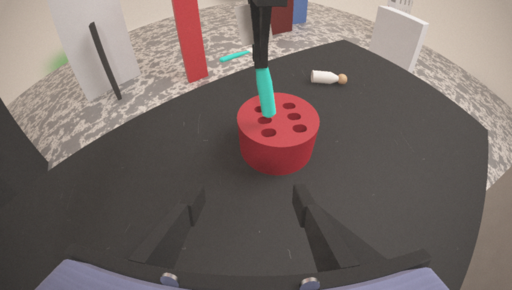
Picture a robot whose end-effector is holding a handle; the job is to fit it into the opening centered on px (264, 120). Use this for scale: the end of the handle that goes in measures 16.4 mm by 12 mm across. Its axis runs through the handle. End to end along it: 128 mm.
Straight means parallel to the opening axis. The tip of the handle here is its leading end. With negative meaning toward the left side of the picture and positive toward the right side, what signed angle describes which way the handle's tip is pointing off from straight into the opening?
+8.6°
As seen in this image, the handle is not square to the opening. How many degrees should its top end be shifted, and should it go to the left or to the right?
8.6 degrees, to the right
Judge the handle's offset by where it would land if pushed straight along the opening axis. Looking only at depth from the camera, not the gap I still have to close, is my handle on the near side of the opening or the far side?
It's on the near side.
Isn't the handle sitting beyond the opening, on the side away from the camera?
No
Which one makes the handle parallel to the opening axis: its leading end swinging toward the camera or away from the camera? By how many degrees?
Away, 3.8°
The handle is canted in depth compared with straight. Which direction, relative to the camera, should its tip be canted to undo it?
Away from the camera
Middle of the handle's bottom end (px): (269, 115)
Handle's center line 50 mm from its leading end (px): (263, 77)
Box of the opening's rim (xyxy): [257, 116, 271, 124]
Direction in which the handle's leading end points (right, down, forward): [0.16, 0.71, 0.68]
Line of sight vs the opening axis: 48.6°
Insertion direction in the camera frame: [0.02, 0.67, 0.75]
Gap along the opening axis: 12.4 mm
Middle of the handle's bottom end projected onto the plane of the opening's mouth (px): (269, 123)
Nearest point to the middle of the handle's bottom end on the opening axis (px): (264, 112)
